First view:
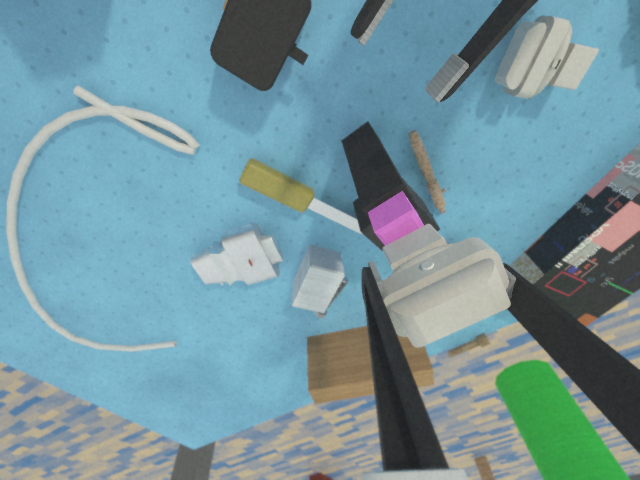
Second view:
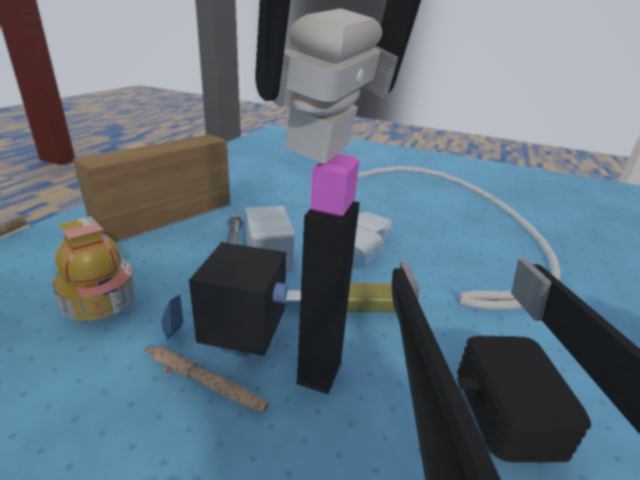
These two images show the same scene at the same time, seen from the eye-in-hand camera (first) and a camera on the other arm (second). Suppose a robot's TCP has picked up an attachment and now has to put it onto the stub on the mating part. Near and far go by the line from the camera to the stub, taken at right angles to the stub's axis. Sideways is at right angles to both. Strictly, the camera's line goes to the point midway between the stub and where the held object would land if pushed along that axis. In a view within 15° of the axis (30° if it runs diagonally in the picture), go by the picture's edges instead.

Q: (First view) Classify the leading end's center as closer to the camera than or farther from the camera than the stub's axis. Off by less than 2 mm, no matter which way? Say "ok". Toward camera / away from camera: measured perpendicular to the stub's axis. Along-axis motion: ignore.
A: farther
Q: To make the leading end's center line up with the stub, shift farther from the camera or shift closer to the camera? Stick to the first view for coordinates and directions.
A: closer
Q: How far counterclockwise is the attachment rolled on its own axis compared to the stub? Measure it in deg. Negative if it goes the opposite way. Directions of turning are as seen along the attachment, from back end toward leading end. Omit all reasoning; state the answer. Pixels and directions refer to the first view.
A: -7
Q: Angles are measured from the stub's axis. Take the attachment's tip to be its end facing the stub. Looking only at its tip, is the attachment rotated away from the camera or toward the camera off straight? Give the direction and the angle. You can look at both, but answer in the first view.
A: Away from the camera, 11°
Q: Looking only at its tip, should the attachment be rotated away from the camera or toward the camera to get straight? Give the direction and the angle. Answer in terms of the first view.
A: Toward the camera, 11°
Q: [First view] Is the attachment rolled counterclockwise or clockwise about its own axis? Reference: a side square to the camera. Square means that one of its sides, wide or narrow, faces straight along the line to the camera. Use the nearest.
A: clockwise
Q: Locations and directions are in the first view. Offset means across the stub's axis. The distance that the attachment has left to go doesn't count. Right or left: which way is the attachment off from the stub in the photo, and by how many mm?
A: Right, 2 mm
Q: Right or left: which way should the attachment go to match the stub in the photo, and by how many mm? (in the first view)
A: Left, 2 mm
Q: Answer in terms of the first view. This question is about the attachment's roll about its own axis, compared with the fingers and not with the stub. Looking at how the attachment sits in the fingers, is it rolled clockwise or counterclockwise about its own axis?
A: counterclockwise
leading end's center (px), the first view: [413, 251]
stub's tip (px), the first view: [401, 233]
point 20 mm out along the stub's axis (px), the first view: [414, 262]
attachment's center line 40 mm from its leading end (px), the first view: [448, 302]
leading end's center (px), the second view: [317, 146]
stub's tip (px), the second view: [337, 159]
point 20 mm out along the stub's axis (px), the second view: [341, 107]
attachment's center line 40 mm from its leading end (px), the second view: [338, 38]
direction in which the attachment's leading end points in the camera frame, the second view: [-0.18, 0.76, 0.62]
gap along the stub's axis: 4 mm
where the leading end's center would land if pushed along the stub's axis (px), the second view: [316, 155]
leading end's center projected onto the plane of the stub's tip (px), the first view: [410, 245]
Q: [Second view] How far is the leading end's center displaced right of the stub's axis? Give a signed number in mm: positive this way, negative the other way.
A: -8
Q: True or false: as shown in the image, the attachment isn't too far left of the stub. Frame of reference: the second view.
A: False
